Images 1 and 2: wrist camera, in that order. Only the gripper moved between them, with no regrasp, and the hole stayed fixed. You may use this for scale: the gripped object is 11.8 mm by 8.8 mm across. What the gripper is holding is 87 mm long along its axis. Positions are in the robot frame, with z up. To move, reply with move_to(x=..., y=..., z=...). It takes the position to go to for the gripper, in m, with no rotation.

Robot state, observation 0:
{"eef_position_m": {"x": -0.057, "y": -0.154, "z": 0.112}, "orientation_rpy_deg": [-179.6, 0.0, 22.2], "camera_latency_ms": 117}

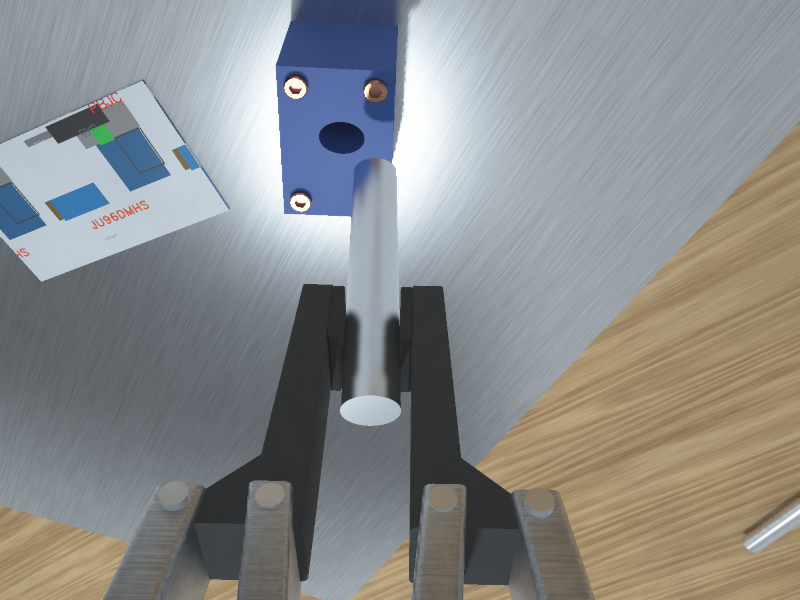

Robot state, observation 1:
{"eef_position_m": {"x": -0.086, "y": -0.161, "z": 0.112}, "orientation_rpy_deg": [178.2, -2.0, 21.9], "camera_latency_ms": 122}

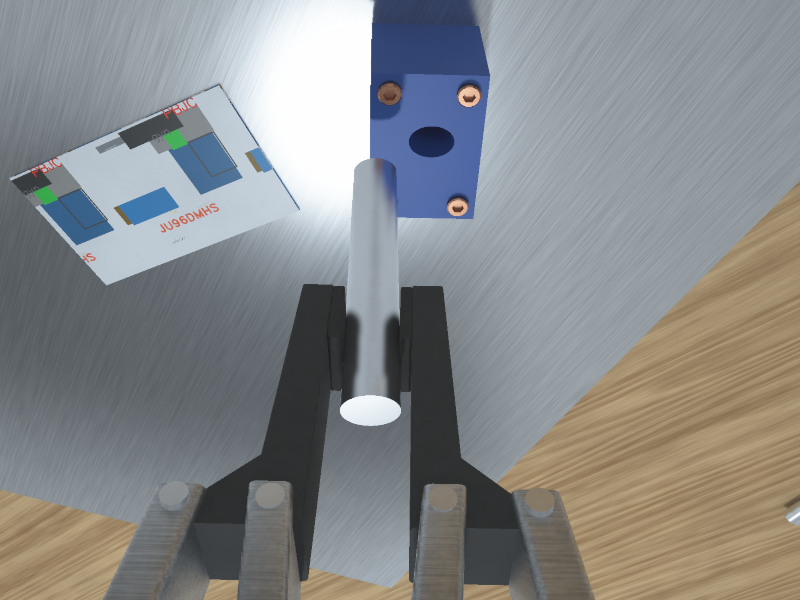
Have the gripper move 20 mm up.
move_to(x=-0.086, y=-0.161, z=0.132)
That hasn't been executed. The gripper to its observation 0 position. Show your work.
Now at {"x": -0.086, "y": -0.161, "z": 0.112}
Move by {"x": 0.029, "y": 0.007, "z": 0.000}
x: -0.086 + 0.029 = -0.057
y: -0.161 + 0.007 = -0.154
z: 0.112 + 0.000 = 0.112
Final answer: move_to(x=-0.057, y=-0.154, z=0.112)
